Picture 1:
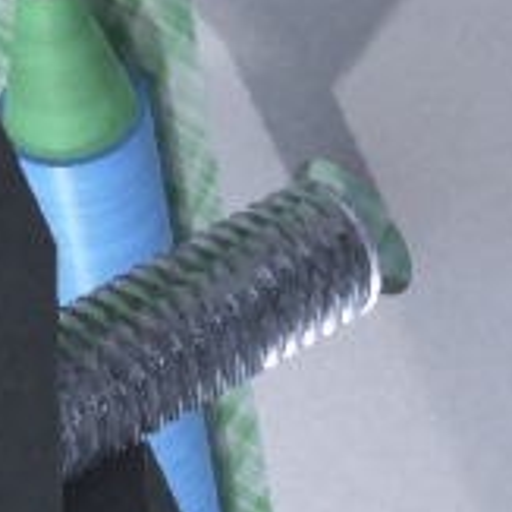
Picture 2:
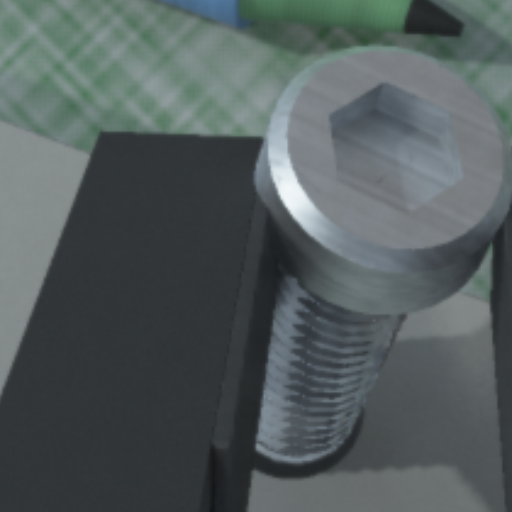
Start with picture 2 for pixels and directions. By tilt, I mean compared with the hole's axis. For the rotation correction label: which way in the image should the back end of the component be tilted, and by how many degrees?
Left, 11°
